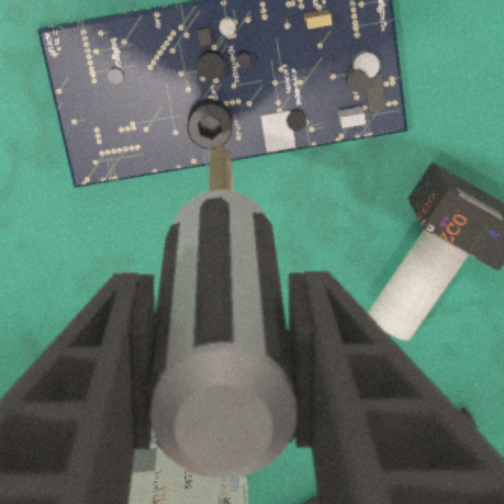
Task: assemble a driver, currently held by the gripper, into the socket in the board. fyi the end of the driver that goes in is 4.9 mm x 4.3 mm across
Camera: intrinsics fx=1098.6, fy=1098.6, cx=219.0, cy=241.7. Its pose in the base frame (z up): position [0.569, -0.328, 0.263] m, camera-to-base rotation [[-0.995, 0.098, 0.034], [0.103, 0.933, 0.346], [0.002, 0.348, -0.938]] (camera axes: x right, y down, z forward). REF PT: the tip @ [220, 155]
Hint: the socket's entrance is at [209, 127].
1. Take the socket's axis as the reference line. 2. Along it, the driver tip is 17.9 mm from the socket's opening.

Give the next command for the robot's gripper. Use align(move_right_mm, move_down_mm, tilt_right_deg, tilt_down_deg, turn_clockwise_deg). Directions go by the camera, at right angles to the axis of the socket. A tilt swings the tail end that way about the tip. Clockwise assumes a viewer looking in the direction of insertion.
align(-2.5, -1.8, 0, 0, -9)

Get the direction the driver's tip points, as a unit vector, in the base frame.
[0.00, 0.00, -1.00]

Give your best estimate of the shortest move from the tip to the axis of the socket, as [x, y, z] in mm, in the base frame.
[2.3, -2.0, 0.0]

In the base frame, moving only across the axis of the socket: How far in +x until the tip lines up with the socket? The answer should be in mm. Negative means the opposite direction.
2.3

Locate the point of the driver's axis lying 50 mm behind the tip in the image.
[221, 233]

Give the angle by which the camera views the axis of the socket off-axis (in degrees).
14°

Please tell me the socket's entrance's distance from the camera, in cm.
25.8 cm

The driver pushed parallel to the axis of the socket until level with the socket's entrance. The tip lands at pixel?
[220, 134]

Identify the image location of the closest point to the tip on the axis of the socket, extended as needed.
[209, 148]

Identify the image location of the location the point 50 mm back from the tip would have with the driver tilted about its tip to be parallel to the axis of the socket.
[221, 233]

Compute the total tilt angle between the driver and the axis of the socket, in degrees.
0°
